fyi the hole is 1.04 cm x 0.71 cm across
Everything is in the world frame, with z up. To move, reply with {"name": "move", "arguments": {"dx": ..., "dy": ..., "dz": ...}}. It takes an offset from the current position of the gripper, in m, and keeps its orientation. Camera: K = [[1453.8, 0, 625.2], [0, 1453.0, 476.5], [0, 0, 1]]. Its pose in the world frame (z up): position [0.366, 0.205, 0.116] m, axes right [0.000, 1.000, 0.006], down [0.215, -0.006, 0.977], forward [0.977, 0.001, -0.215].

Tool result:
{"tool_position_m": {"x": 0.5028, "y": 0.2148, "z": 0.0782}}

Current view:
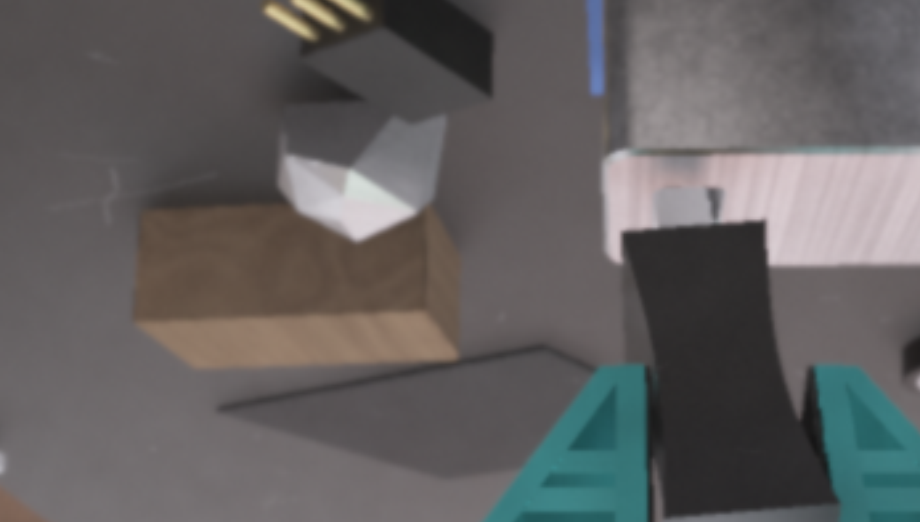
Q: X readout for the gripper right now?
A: 0.5028

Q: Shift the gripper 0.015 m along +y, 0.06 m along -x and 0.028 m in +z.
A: {"name": "move", "arguments": {"dx": -0.0600, "dy": 0.0150, "dz": 0.0280}}

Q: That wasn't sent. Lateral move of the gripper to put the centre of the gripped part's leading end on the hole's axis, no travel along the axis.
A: {"name": "move", "arguments": {"dx": 0.0033, "dy": 0.0013, "dz": 0.0000}}
